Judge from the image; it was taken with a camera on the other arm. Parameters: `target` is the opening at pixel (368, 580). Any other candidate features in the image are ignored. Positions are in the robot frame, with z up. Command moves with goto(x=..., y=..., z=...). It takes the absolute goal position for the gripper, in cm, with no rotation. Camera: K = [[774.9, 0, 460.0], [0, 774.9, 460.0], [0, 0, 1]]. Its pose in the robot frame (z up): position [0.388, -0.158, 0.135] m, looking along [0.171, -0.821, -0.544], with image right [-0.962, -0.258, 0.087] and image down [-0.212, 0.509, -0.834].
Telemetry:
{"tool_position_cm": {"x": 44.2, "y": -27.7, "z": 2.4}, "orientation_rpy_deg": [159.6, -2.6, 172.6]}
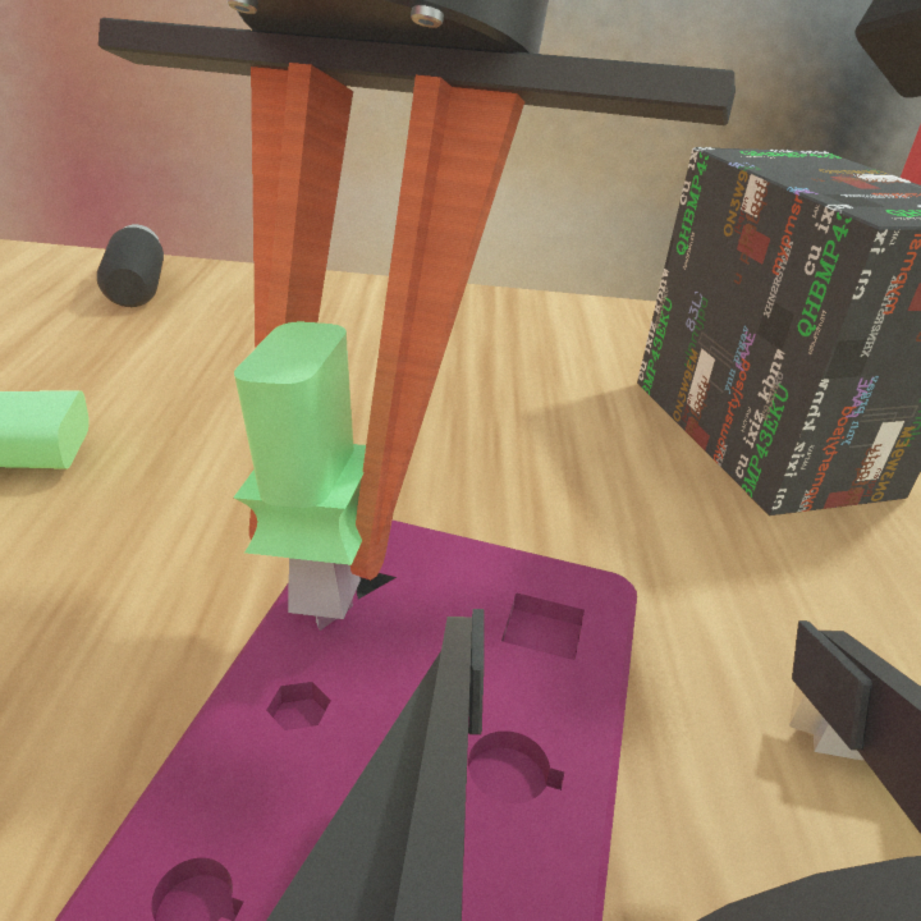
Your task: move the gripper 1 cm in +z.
goto(x=44.2, y=-27.7, z=3.4)
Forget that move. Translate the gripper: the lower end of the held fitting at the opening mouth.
goto(x=43.8, y=-29.1, z=2.3)
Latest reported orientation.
[159.6, -2.6, 172.6]
